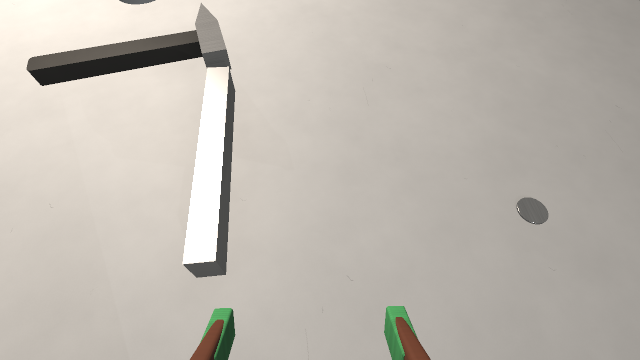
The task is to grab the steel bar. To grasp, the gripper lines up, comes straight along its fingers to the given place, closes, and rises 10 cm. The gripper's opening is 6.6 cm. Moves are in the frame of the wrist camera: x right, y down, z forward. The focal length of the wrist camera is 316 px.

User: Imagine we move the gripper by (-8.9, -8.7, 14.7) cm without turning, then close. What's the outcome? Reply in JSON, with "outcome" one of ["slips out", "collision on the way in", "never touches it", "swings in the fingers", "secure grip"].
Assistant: {"outcome": "secure grip"}

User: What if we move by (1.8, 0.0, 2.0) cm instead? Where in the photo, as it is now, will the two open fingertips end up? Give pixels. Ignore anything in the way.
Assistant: (281, 303) and (411, 302)

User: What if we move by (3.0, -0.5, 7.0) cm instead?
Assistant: (309, 267) and (408, 266)
